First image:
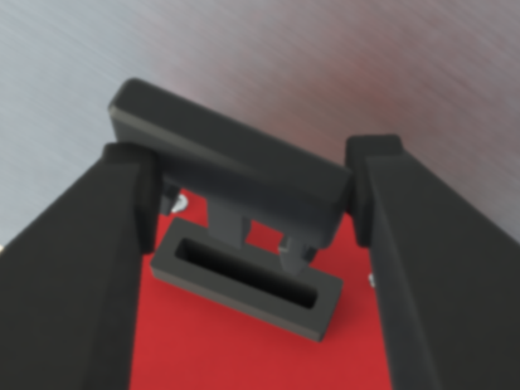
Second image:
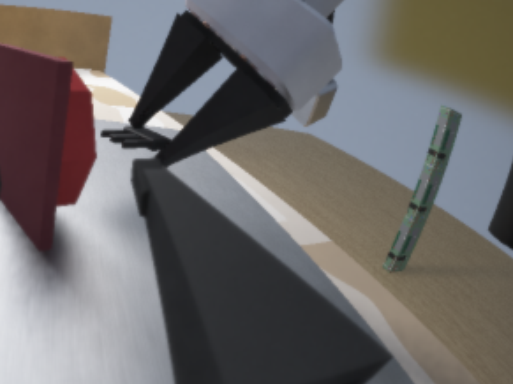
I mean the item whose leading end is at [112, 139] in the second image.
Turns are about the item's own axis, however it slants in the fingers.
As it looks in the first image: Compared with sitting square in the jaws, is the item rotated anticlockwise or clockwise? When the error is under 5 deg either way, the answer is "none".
Clockwise
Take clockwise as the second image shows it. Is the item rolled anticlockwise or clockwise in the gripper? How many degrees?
Anticlockwise, 27.2 deg
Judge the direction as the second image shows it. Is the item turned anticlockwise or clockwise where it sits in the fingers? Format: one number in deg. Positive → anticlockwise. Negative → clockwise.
27.2
